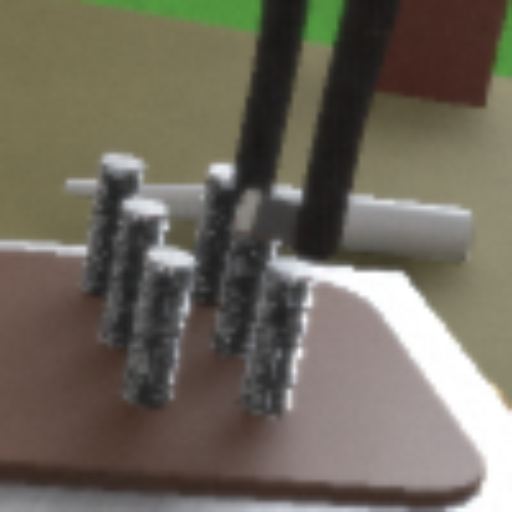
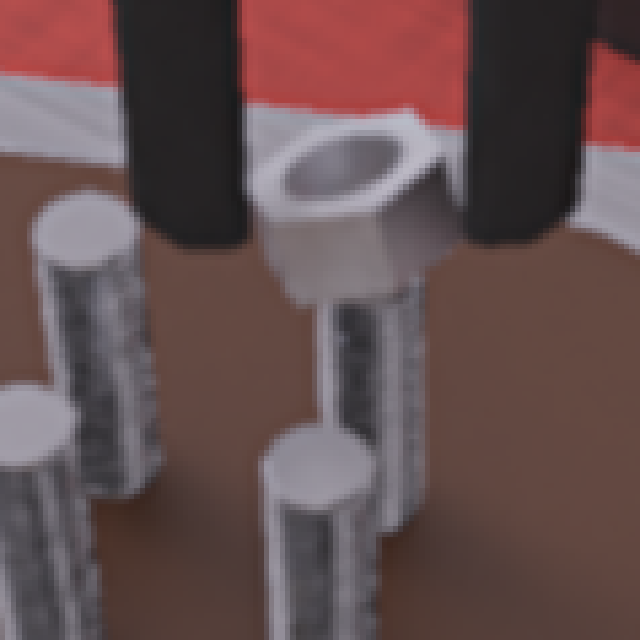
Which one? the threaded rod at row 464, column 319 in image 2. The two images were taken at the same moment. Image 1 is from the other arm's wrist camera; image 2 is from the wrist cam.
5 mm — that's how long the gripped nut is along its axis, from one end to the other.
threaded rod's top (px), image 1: (171, 256)
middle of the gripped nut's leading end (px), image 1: (278, 244)
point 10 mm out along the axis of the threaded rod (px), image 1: (186, 175)
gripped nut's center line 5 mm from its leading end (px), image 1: (291, 203)
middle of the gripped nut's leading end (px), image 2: (367, 254)
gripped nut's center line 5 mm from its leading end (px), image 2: (343, 168)
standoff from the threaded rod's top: 2.7 mm
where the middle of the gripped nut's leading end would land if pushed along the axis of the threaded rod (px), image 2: (367, 293)
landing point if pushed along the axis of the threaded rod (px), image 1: (274, 266)
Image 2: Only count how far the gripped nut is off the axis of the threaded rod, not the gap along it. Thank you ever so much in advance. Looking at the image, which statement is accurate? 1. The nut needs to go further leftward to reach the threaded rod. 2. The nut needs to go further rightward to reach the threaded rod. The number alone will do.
1
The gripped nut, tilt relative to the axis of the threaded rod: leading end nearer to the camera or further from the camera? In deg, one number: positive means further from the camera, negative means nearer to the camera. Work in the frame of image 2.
-15
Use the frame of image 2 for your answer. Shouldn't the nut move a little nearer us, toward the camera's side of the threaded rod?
Yes
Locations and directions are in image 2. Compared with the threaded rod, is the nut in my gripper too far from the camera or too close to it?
It's too far from the camera.
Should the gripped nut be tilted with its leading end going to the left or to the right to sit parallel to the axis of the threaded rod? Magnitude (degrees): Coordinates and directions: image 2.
14° left
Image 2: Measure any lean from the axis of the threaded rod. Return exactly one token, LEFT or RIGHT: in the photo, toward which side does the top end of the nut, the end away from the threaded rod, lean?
LEFT
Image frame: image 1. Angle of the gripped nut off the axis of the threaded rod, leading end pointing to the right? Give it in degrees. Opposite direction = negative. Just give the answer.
-6
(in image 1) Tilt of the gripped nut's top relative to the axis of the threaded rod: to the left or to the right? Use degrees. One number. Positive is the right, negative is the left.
6
